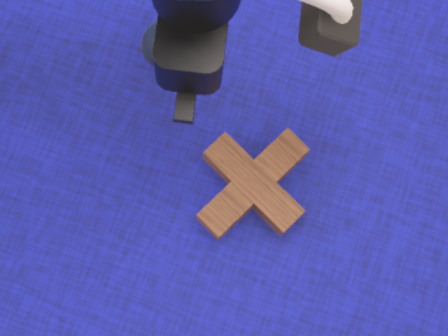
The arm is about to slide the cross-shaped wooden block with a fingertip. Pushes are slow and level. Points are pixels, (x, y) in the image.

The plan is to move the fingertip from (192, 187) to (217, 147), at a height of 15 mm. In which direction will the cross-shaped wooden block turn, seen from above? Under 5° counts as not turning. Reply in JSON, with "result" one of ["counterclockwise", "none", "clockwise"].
{"result": "clockwise"}
